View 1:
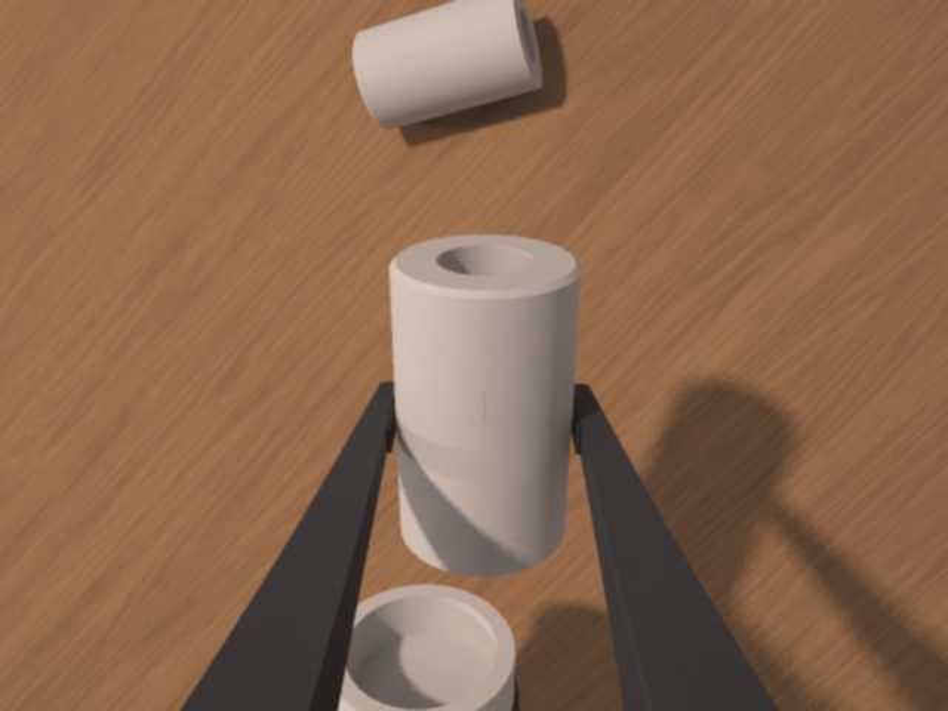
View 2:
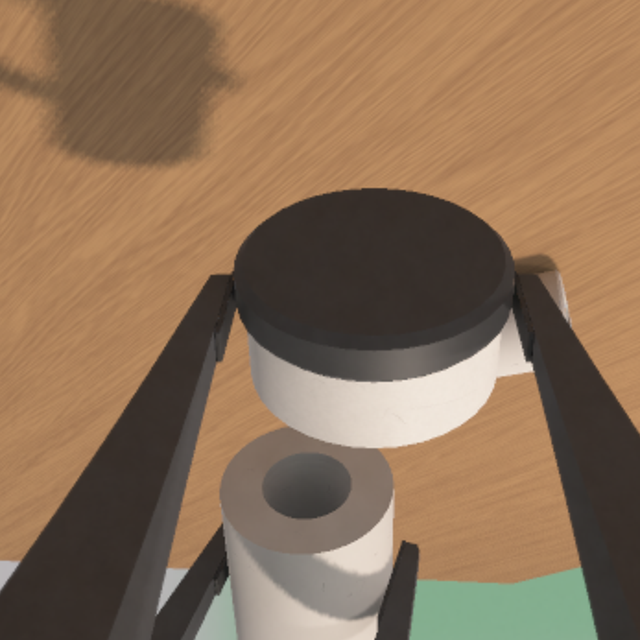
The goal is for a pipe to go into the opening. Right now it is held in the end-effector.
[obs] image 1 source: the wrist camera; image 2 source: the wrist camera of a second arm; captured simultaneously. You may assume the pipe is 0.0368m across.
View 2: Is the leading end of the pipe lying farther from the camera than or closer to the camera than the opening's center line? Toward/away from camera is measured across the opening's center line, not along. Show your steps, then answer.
View 2: tip at (306, 484), opening at (374, 360)
View 1: tip at (482, 522), opening at (421, 647)
Let g be the gap along the axis, d the offset away from view 2's camera, and s the offset to the right in view 2
s ≈ -14.0 mm
In view 2 it looks 26.3 mm out along the axis: 0.77 g - 0.64 d - 0.03 s = 26.3
In view 1 it looks 25.8 mm out along the axis: 0.71 g + 0.64 d + 0.29 s = 25.8
Solving: g = 37.7 mm, d = 4.9 mm
Answer: Farther
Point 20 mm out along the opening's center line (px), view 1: (419, 583)
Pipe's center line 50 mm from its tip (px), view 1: (484, 315)
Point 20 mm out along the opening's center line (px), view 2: (374, 437)
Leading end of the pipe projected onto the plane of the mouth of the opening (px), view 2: (299, 346)
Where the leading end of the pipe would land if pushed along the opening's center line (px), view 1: (481, 648)

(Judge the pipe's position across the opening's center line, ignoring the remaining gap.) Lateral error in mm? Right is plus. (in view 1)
14.8 mm

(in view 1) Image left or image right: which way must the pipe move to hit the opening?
Image left
